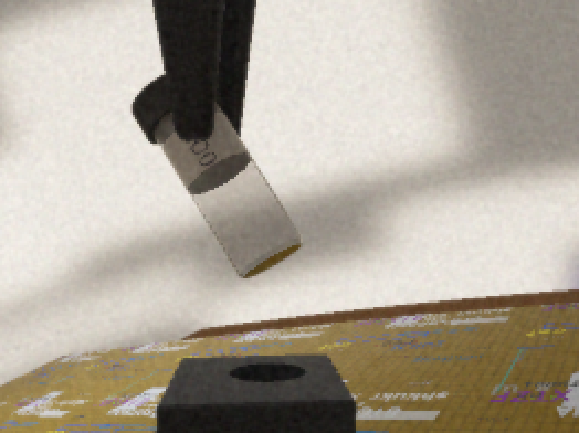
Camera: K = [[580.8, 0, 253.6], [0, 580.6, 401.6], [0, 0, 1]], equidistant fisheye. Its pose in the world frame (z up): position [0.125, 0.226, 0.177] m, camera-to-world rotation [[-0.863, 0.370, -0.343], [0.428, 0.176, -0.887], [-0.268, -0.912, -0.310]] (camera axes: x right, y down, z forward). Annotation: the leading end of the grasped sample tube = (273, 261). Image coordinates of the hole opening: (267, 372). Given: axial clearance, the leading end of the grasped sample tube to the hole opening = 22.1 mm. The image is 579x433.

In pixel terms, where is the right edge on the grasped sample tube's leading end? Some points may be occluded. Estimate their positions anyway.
(301, 244)
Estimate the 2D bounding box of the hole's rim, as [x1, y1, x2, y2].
[229, 363, 305, 381]
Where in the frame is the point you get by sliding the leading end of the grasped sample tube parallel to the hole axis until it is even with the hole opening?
(275, 371)
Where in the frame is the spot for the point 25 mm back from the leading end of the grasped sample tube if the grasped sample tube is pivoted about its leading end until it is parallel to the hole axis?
(269, 134)
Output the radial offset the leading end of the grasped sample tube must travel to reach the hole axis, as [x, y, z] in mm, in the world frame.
[1.6, -0.5, 0.4]
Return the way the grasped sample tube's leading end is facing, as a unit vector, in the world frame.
[-0.13, 0.32, -0.94]
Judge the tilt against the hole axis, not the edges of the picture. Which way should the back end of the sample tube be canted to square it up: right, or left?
It should be canted right.
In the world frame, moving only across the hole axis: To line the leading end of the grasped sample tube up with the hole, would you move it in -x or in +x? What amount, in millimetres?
+x, 1.6 mm
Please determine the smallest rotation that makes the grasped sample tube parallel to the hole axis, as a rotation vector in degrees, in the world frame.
[-23, -21, -4]
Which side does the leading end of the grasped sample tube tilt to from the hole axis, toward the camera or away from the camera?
Toward
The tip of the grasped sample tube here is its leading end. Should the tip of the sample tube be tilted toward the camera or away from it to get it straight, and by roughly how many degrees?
Away from the camera, 12.3°
